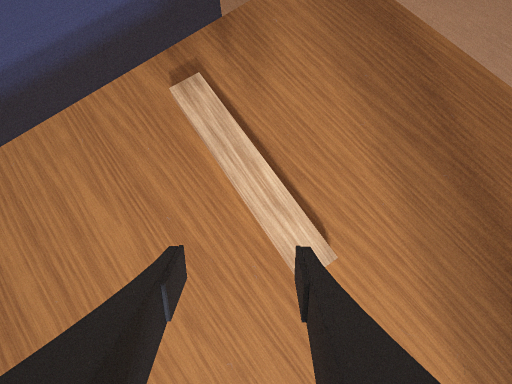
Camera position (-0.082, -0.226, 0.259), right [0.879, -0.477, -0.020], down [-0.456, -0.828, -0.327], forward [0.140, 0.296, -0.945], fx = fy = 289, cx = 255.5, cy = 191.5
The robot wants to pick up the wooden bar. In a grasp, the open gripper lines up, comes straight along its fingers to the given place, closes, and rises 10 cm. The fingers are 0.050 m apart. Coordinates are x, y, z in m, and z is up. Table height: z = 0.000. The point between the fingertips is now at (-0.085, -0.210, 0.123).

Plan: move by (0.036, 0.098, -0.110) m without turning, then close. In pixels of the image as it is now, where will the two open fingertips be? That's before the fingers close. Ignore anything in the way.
(207, 160) and (261, 160)

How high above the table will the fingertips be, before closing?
0.013 m

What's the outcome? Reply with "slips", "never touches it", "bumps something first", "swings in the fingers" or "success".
bumps something first

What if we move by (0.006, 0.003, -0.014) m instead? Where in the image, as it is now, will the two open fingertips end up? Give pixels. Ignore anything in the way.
(200, 253) and (299, 254)

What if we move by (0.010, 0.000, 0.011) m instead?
(201, 247) and (318, 247)
